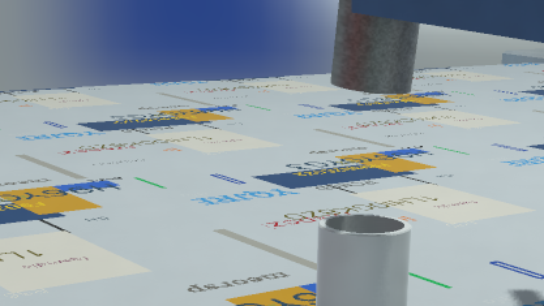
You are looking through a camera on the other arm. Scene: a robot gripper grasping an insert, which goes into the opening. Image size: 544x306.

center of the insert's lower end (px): [370, 86]
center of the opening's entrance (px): [364, 223]
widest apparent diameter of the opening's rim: 79 px
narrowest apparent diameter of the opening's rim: 18 px
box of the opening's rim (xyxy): [325, 215, 404, 233]
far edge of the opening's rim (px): [365, 215]
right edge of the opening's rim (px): [404, 225]
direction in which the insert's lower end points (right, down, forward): [-0.10, 0.92, 0.38]
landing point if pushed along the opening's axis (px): [364, 224]

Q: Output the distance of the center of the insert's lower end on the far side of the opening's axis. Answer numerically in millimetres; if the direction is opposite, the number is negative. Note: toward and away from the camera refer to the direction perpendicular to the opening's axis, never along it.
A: -1

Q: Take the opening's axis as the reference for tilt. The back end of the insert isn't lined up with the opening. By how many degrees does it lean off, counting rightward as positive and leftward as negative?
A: +4°

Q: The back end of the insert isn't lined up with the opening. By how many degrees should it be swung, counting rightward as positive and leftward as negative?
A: -4°

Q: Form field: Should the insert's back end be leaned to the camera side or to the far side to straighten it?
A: The back end should be leaned 2° to the far side.

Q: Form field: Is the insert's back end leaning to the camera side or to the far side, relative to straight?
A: The back end leans 2° to the camera side.
